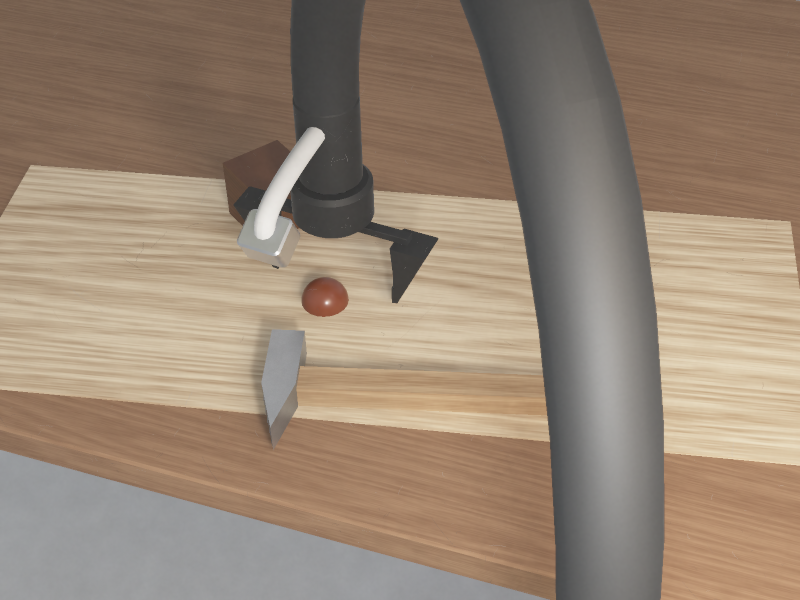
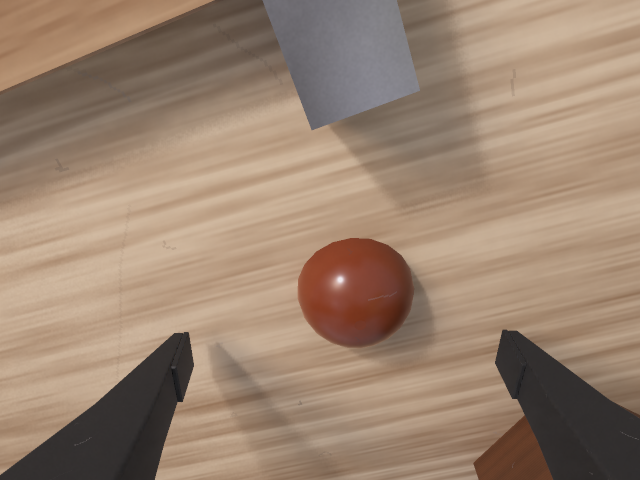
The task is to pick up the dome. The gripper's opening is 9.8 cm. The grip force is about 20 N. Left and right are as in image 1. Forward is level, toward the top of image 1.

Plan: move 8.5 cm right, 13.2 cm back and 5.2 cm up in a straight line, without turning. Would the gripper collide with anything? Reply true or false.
false
